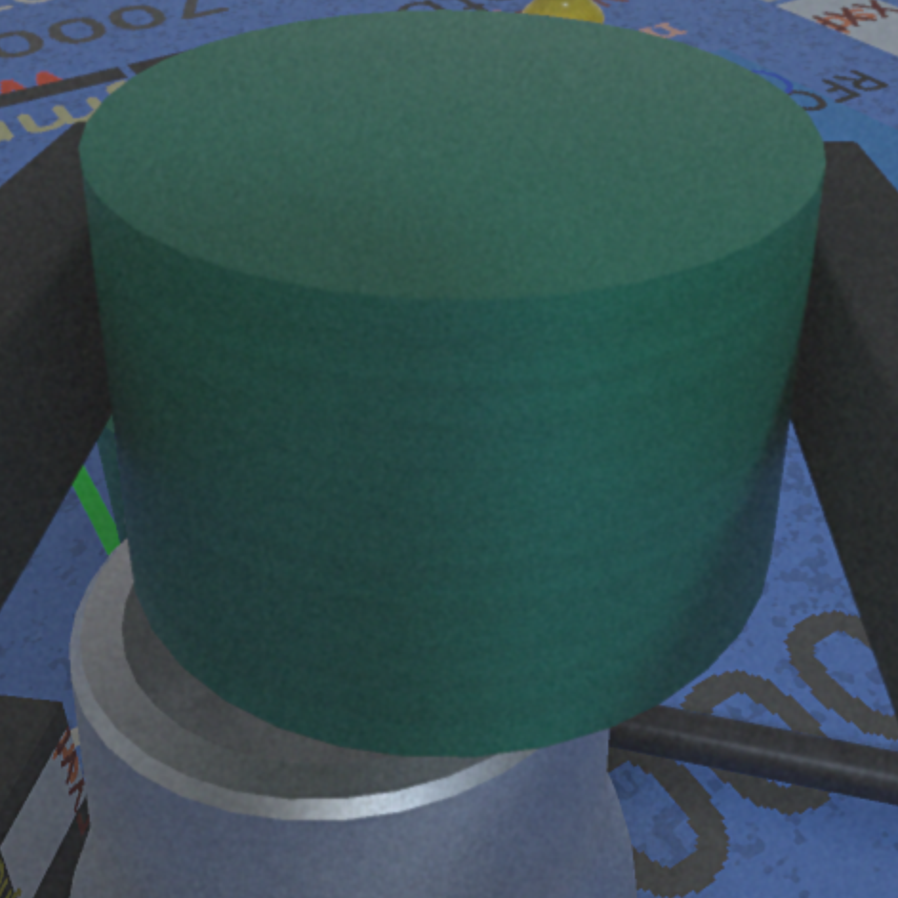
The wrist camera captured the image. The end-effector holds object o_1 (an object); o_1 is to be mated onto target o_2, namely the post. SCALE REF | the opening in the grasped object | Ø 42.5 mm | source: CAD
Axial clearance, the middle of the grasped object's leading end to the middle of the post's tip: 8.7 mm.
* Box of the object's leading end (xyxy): [130, 337, 768, 760]
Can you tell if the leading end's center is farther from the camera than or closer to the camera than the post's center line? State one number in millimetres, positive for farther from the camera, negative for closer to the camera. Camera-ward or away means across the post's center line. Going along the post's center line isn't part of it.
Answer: -1.2
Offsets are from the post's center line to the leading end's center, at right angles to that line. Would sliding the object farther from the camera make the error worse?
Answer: No
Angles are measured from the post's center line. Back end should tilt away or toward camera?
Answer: away
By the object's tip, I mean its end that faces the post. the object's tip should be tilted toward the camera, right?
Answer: yes
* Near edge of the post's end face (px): [341, 798]
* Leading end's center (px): [456, 502]
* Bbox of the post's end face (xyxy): [81, 446, 605, 799]
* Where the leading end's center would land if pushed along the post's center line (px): [456, 595]
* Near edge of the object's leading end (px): [474, 760]
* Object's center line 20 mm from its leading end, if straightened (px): [458, 264]
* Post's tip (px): [350, 590]
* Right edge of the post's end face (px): [602, 578]
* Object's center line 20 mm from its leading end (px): [459, 271]
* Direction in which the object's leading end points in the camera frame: [-0.04, 0.91, 0.41]
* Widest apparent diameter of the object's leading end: 638 px
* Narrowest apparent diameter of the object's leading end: 422 px
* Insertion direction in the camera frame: [-0.03, 0.93, 0.37]
